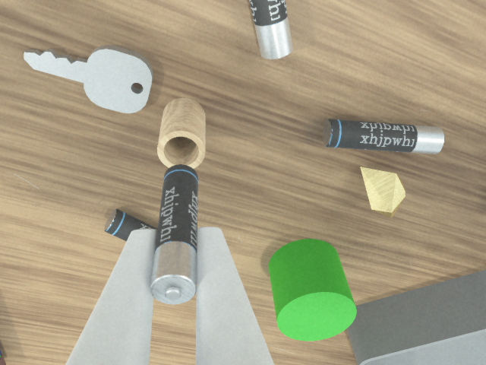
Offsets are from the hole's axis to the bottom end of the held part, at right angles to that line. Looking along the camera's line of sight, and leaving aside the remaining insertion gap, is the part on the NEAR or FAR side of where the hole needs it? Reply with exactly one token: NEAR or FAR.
FAR
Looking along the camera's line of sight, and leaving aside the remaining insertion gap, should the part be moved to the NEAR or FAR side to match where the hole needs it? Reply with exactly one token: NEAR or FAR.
NEAR
